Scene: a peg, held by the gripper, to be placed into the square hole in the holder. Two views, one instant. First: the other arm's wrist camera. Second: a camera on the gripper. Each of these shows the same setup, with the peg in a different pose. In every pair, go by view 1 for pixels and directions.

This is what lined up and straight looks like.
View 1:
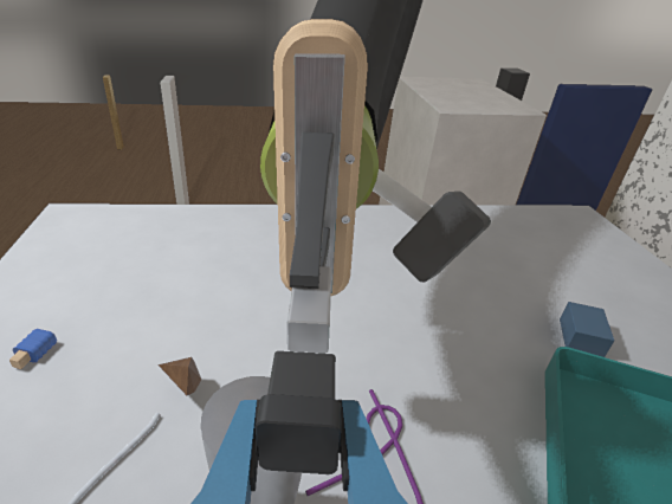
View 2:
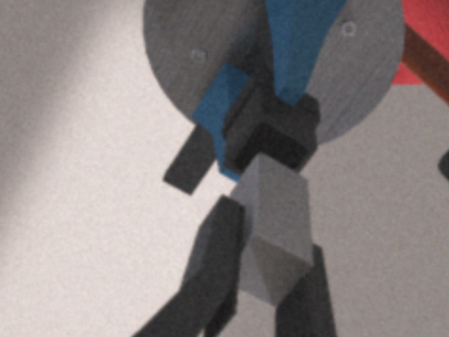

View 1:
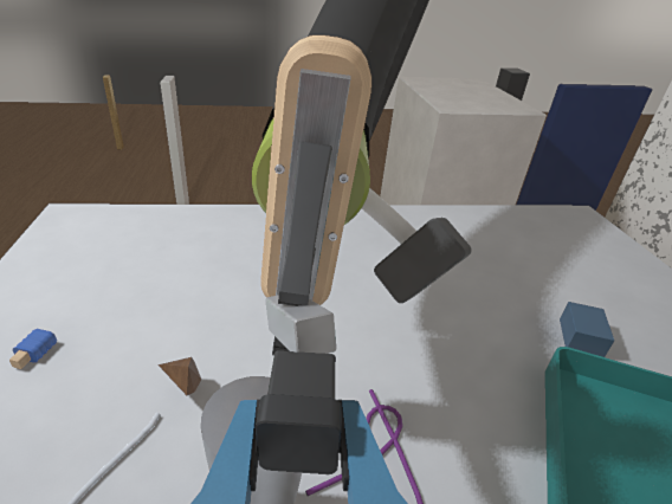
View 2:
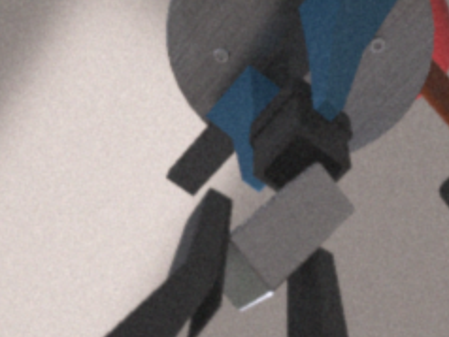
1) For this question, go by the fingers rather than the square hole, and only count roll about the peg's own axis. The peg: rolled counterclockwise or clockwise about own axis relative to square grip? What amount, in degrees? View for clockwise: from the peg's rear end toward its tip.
Clockwise, 3 degrees
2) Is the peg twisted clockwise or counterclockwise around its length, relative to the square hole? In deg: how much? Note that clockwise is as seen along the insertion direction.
Clockwise, 2 degrees
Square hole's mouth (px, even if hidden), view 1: (304, 372)
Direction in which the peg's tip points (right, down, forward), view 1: [0.35, 0.17, -0.92]
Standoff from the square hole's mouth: 12.6 mm

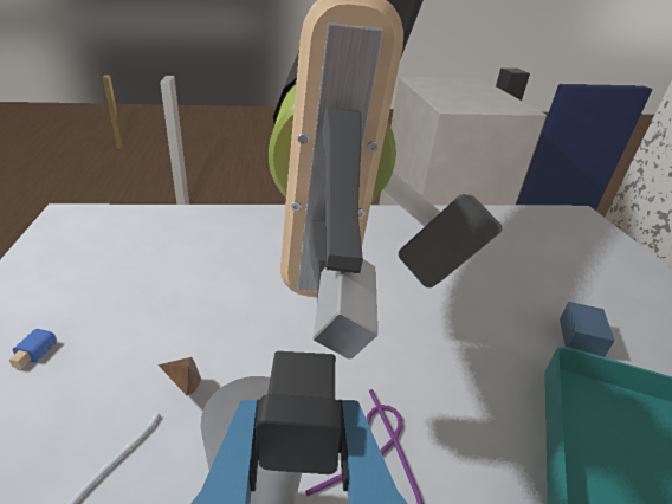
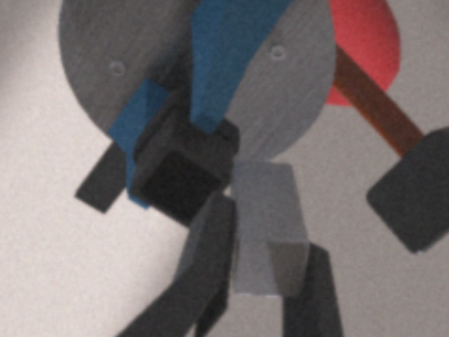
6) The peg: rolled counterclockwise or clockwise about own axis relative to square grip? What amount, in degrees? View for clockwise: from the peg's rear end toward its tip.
Counterclockwise, 27 degrees
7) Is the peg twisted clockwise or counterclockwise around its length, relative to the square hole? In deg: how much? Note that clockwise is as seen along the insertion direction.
Counterclockwise, 32 degrees
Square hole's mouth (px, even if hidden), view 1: (304, 372)
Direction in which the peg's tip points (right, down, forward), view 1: [-0.12, 0.59, -0.80]
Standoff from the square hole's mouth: 0.5 mm

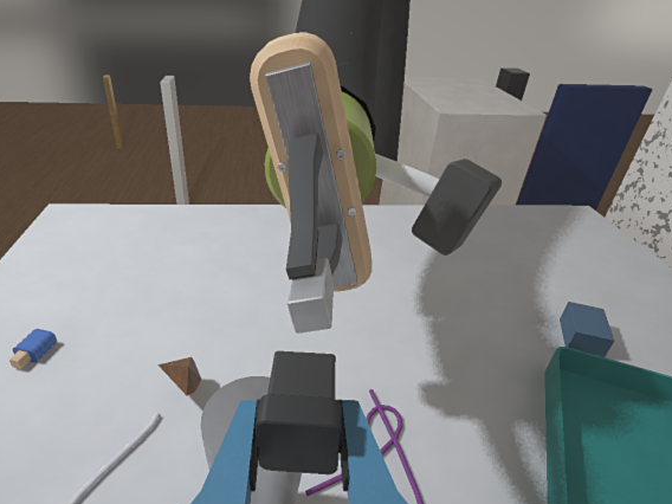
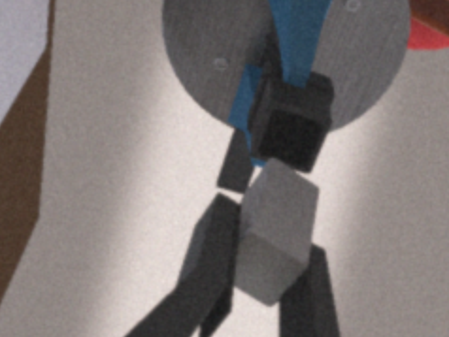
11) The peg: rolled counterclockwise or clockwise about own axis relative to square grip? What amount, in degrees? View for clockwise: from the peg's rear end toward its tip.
0 degrees
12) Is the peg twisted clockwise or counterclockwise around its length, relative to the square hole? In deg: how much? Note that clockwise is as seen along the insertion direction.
Clockwise, 14 degrees
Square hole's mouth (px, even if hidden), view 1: (304, 372)
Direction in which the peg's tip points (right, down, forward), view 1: [-0.09, 0.46, -0.88]
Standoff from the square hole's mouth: 28.2 mm

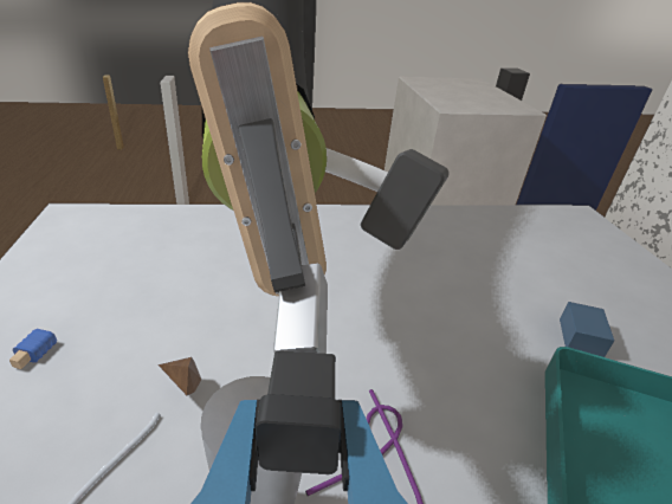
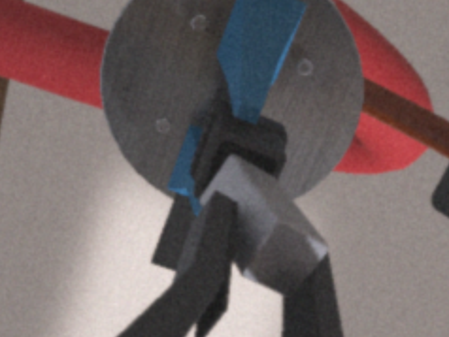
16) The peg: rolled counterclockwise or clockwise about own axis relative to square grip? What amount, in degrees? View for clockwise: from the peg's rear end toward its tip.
Clockwise, 4 degrees
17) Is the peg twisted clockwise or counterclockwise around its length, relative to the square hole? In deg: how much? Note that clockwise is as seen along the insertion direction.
Clockwise, 14 degrees
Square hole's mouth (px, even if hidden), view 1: (304, 372)
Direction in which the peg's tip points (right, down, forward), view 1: [-0.06, 0.79, -0.60]
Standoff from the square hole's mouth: 4.6 mm

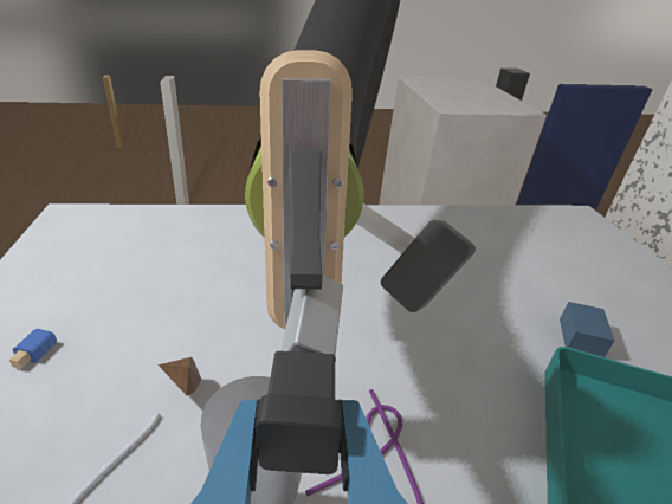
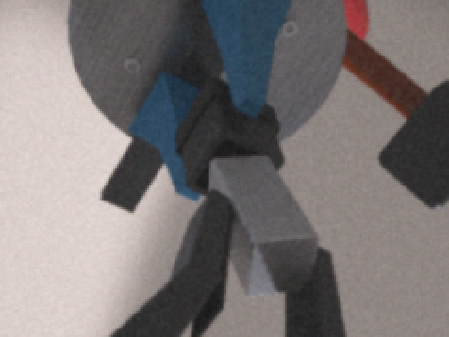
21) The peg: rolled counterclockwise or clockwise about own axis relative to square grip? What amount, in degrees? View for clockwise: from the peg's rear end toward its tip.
Counterclockwise, 28 degrees
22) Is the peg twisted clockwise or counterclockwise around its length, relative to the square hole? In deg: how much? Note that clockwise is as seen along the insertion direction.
Counterclockwise, 26 degrees
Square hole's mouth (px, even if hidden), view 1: (304, 372)
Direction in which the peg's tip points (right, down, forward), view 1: [-0.15, 0.68, -0.72]
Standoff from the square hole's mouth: 3.9 mm
